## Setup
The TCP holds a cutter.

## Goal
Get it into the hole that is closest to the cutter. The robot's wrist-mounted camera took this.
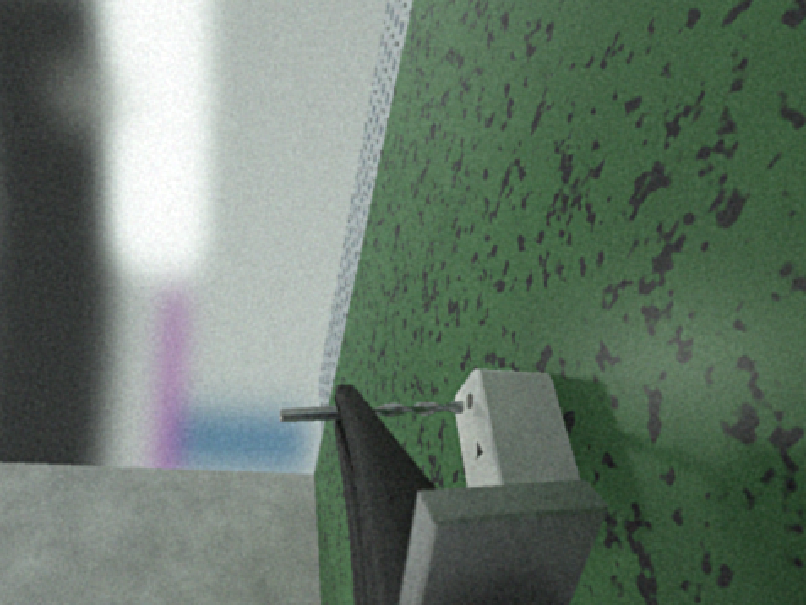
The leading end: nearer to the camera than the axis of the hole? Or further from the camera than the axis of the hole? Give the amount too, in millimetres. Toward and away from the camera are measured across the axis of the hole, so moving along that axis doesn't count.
Nearer, 2 mm

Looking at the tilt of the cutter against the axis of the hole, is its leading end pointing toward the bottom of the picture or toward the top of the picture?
Up

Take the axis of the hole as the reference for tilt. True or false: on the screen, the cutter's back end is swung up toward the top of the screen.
False

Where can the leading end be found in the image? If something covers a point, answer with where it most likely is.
(462, 407)

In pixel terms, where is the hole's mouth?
(469, 401)

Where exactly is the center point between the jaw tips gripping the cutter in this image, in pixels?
(342, 404)

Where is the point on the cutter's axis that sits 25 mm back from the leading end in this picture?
(386, 410)

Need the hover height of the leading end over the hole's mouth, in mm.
3 mm

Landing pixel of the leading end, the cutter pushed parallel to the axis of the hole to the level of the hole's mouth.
(471, 407)

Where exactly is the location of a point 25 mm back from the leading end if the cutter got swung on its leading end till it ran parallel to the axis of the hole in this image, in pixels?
(385, 402)

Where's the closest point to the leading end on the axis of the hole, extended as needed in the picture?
(460, 400)
